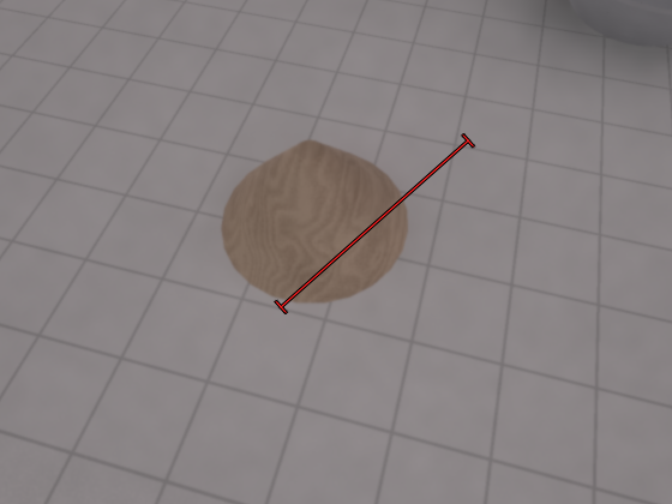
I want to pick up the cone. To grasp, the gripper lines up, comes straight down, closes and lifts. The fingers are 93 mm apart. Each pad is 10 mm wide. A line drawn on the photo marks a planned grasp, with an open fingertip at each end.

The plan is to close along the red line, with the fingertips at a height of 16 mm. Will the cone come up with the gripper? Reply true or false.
false
